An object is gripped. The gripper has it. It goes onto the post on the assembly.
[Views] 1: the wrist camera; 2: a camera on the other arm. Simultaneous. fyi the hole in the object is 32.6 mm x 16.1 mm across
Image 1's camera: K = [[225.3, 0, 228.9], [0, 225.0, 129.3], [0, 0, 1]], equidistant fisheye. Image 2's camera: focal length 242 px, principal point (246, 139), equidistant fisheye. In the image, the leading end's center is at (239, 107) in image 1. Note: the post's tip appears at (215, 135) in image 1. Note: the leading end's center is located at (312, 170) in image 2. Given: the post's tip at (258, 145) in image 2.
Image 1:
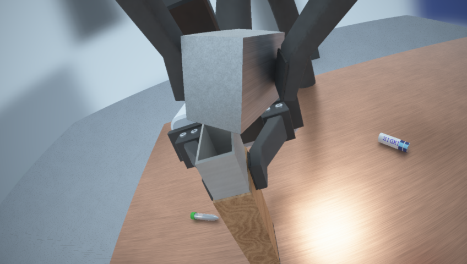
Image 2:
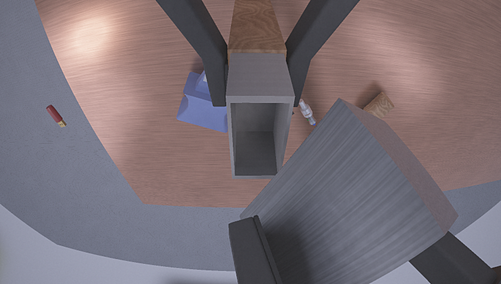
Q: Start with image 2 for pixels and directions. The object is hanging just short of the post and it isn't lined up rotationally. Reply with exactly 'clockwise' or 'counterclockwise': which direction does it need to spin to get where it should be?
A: counterclockwise
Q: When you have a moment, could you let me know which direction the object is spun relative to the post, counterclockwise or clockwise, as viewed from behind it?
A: Clockwise
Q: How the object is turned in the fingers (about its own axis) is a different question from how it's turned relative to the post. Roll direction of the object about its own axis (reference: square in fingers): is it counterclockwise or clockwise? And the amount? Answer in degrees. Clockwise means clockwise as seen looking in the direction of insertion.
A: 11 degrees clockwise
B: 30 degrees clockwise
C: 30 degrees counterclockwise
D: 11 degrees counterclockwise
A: B
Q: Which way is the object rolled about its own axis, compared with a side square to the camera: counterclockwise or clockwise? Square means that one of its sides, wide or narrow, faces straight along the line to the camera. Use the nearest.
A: Counterclockwise
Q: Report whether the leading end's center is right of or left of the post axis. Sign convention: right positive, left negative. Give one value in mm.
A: 12.2
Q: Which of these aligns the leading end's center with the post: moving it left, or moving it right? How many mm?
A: Left, 12.2 mm
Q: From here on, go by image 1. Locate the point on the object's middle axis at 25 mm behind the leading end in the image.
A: (240, 39)
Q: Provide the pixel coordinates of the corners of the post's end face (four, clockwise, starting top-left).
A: (202, 122), (232, 113), (234, 153), (194, 164)
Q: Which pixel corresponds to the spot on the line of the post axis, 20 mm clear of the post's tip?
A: (196, 90)
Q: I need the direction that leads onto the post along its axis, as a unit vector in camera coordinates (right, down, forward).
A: [0.32, 0.82, 0.47]
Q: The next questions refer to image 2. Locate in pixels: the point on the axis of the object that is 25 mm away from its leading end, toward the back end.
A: (367, 267)
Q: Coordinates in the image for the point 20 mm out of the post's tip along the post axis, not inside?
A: (260, 220)
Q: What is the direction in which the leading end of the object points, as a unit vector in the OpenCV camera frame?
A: [-0.32, -0.69, 0.65]
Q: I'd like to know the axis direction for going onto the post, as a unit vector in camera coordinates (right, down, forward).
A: [0.00, -0.74, 0.67]
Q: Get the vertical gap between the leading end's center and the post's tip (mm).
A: 8.5 mm
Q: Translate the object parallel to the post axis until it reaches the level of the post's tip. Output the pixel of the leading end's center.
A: (306, 142)
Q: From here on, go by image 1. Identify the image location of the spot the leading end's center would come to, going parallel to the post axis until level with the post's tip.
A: (245, 125)
